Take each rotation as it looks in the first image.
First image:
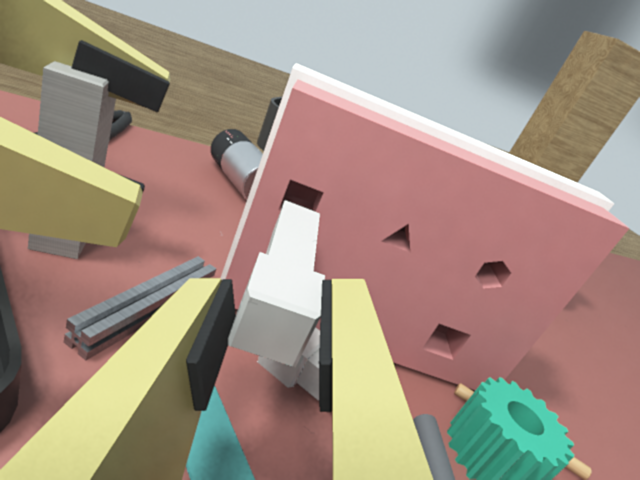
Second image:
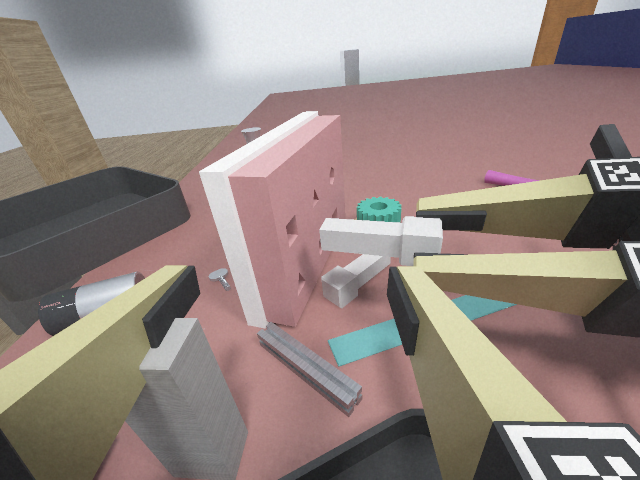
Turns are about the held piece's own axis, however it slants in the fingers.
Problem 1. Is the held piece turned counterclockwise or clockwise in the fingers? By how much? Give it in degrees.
22° clockwise
